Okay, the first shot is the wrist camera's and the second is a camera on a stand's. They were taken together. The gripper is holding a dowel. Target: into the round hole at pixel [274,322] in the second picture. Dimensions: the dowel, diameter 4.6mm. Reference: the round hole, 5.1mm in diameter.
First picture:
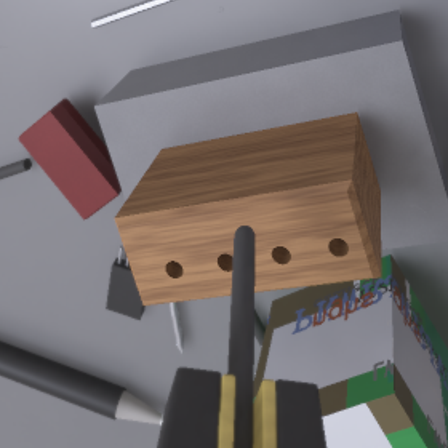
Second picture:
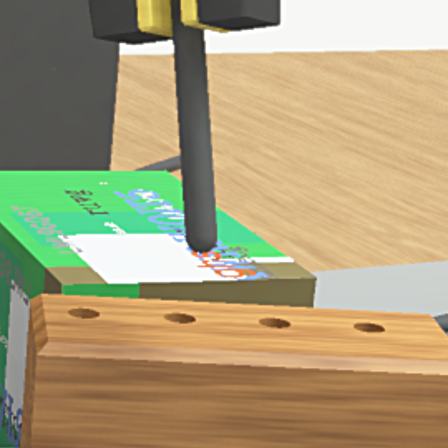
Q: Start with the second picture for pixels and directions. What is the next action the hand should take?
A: Swing the dowel's rear end 10 deg right and 17 deg toward the camera, pivoting on its tip. Shift the dowel 12 mm right and 23 mm away from the camera. Then guide it straight in.
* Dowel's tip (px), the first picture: (244, 227)
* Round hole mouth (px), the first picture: (226, 262)
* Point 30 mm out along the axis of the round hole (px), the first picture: (187, 372)
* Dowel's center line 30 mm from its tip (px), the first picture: (240, 388)
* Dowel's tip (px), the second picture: (202, 253)
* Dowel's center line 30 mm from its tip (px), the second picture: (189, 43)
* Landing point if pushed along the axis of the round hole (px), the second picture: (191, 361)
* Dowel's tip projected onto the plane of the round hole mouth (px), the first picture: (260, 182)
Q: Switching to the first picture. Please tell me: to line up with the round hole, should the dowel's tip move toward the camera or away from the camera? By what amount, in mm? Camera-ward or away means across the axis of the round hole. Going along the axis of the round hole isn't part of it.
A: Away, 26 mm
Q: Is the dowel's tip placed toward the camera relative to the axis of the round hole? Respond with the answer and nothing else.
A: Yes
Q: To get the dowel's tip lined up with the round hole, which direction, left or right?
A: Left
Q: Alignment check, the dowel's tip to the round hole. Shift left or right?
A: Left
